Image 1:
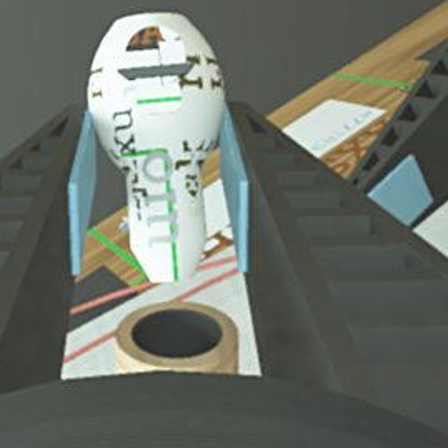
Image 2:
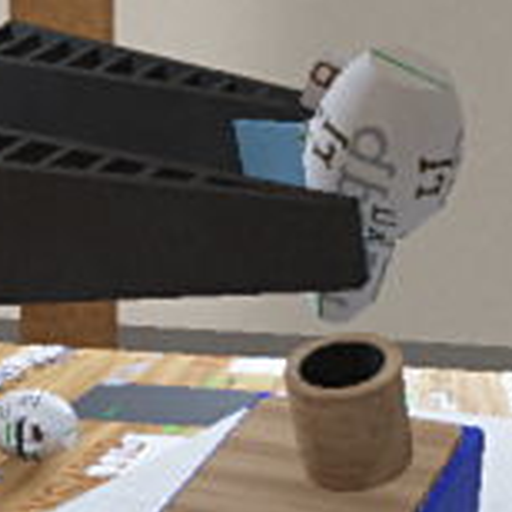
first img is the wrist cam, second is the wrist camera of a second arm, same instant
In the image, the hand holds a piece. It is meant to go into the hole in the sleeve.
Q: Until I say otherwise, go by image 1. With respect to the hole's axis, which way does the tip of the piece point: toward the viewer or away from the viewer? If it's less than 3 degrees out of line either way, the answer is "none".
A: toward
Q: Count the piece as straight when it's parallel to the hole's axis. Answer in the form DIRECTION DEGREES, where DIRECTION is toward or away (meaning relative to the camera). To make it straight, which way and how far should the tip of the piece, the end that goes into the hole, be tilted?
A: away 23.5
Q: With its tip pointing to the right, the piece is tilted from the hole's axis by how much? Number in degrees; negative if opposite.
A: 4.6
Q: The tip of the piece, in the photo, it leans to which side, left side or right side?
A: right
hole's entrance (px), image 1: (176, 332)
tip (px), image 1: (172, 279)
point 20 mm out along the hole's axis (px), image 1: (176, 240)
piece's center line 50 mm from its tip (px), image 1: (151, 32)
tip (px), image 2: (332, 310)
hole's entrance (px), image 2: (342, 363)
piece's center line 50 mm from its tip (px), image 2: (406, 80)
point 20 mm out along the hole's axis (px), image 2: (328, 277)
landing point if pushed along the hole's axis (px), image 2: (340, 361)
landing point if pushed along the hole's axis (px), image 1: (173, 334)
